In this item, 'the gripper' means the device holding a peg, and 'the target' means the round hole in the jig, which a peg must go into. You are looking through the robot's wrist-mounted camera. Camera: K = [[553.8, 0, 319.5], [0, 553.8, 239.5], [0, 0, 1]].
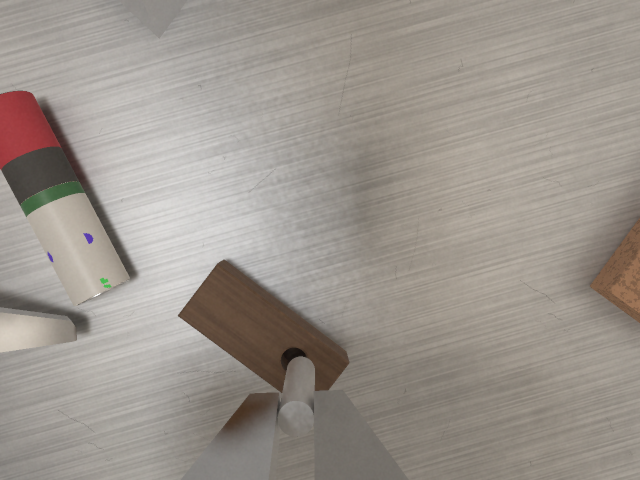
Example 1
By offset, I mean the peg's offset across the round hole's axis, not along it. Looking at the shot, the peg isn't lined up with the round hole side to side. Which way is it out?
Right

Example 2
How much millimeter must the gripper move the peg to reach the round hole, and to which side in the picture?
2 mm to the left

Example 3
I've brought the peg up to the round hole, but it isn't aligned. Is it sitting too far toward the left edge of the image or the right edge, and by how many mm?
The right edge, 2 mm

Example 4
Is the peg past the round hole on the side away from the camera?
No

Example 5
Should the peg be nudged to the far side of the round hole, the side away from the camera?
Yes
